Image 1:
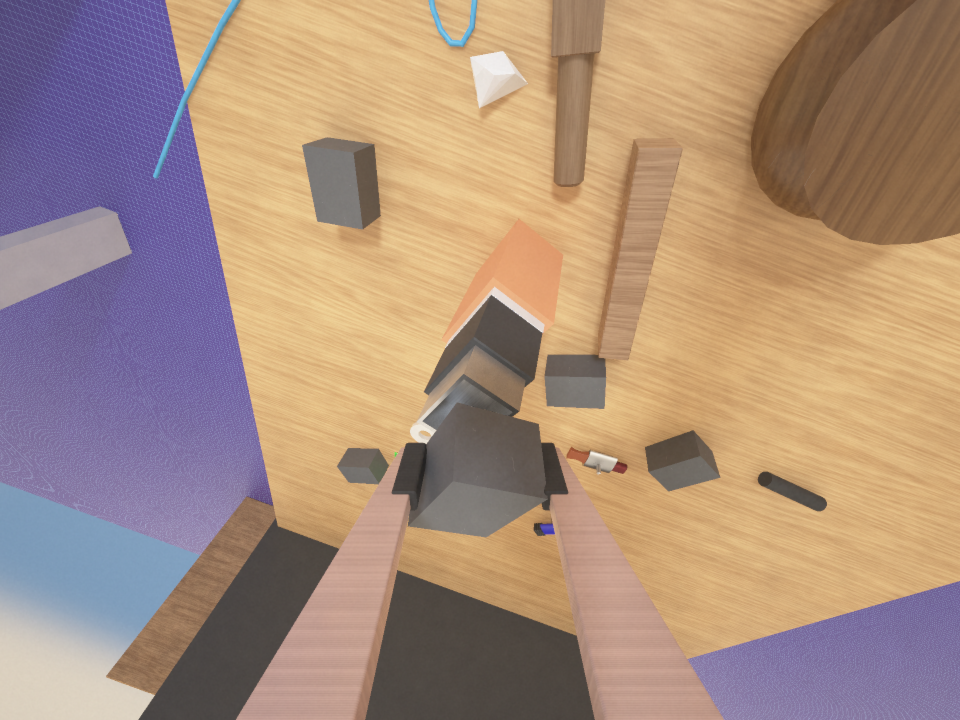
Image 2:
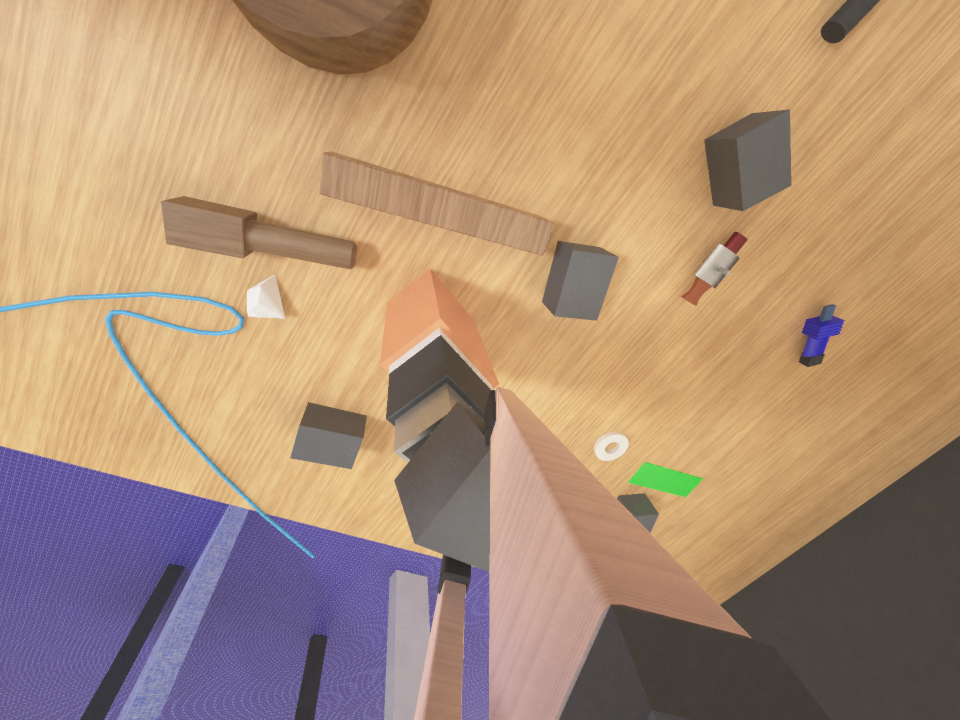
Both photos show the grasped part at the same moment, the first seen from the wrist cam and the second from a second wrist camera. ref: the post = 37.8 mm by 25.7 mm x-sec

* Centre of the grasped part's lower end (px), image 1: (473, 441)
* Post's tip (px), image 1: (464, 416)
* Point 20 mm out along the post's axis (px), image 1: (450, 458)
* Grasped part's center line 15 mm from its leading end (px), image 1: (472, 479)
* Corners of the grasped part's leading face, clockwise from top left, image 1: (456, 401), (538, 423), (485, 471), (416, 457)
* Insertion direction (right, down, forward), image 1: [0.22, -0.62, 0.76]
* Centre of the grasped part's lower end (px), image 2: (472, 467)
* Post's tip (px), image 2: (455, 460)
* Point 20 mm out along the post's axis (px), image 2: (462, 505)
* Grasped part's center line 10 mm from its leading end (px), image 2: (484, 485)
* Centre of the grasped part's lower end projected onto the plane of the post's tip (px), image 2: (469, 450)
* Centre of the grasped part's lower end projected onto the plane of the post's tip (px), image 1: (478, 424)

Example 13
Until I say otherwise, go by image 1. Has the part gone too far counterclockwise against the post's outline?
Yes

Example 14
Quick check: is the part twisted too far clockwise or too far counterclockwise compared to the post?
counterclockwise

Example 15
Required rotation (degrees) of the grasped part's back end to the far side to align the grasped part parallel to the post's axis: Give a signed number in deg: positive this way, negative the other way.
-7

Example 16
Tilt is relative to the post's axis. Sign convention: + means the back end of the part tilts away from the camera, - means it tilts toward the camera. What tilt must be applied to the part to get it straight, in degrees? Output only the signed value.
-7

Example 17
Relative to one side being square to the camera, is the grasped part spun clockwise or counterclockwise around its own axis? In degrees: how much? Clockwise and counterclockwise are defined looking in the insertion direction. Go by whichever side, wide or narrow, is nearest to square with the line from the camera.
24° clockwise

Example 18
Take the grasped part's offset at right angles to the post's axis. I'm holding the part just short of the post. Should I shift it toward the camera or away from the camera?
I should shift it toward the camera.

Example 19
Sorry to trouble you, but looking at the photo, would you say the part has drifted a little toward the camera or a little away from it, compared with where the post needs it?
away

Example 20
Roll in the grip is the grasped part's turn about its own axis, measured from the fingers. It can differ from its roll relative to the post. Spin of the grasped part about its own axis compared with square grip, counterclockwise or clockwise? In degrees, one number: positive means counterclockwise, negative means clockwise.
-25

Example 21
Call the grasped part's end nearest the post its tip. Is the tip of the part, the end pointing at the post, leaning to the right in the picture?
No
